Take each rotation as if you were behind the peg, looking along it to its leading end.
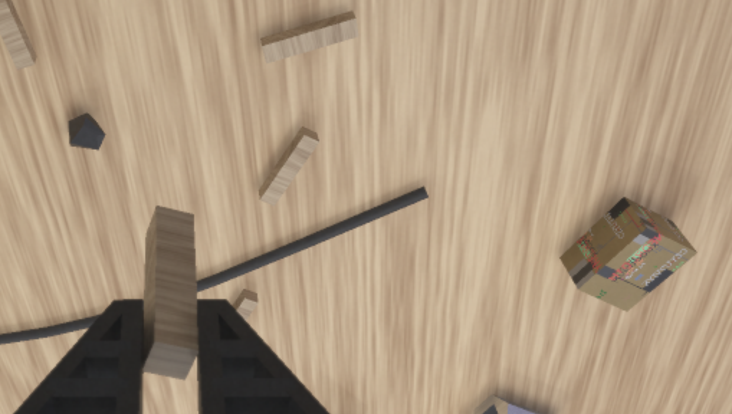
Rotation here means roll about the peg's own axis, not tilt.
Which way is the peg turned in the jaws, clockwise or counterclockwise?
Clockwise
